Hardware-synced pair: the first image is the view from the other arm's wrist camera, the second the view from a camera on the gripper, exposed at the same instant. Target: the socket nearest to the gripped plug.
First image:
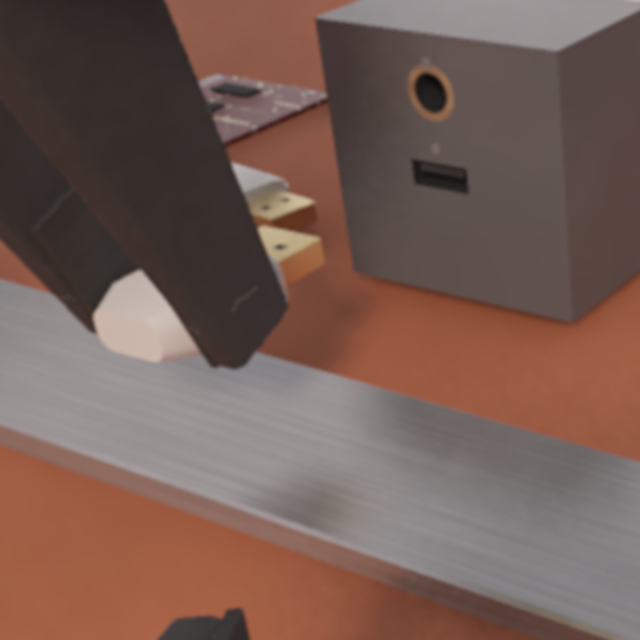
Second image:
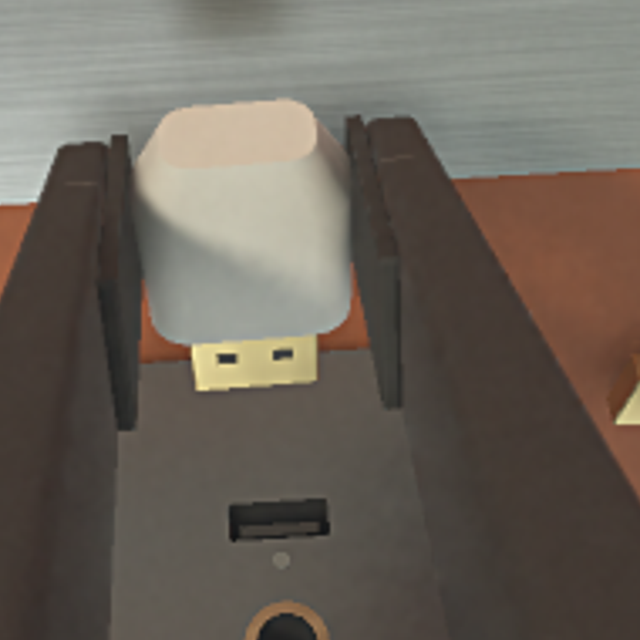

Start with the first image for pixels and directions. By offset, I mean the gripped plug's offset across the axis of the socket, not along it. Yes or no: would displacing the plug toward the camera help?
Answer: No
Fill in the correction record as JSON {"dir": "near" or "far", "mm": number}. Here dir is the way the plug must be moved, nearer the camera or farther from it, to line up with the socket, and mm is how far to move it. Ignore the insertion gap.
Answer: {"dir": "far", "mm": 2.4}
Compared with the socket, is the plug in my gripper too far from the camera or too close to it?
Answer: It's too close to the camera.
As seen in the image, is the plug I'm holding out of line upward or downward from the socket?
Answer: upward
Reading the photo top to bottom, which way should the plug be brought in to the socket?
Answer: Toward the bottom
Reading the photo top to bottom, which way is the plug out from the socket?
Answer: Toward the top
